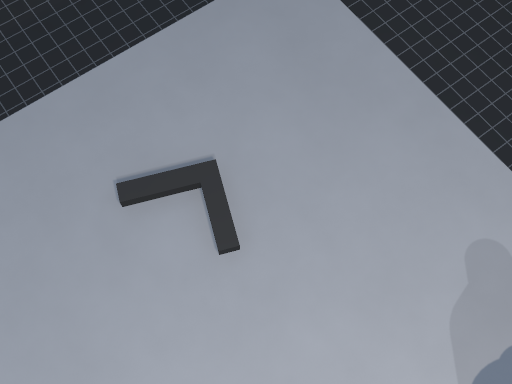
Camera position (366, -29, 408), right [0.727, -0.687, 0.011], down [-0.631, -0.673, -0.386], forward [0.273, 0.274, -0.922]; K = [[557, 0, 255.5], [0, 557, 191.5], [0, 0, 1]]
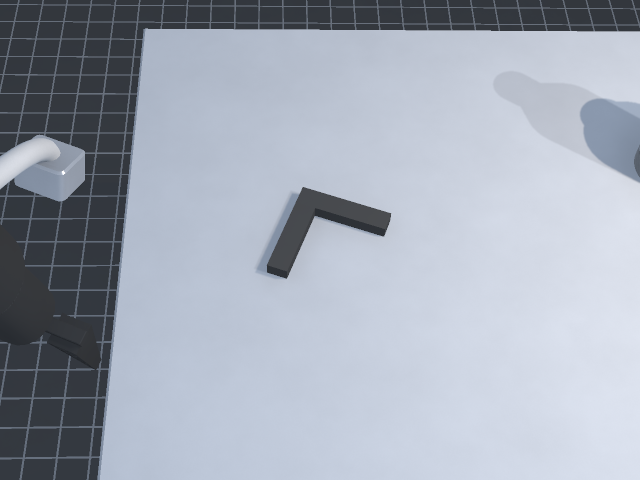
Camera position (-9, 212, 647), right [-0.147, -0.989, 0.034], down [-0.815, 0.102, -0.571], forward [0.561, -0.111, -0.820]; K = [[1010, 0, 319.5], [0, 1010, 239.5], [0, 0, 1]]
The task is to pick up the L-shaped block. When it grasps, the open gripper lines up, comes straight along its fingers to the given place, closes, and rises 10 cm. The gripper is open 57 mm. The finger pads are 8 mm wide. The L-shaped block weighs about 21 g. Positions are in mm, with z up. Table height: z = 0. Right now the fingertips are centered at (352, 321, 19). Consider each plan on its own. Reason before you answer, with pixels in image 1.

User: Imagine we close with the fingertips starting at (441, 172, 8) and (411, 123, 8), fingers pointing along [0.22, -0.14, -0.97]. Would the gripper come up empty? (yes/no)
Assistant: Open fingertips: (145, 157) and (155, 223)
Their height above the table: 8 mm
Way in: clear.
The fingers overlap it by 4 mm from their tips.
Width at the pads: 16 mm
Once gripped, the pads press on it head-on.
Weight: about 21 g
Center of mass: (190, 196)
The pads can hold that.
Answer: no

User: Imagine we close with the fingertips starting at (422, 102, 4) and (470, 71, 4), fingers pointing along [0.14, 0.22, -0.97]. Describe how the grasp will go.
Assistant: Open fingertips: (186, 235) and (259, 222)
Their height above the table: 4 mm
Way in: clear.
The fingers overlap it by 7 mm from their tips.
Width at the pads: 16 mm
Once gripped, the pads press on it head-on.
Weight: about 21 g
Center of mass: (190, 196)
The pads can hold that.
Answer: It's held firmly, and lifts cleanly.
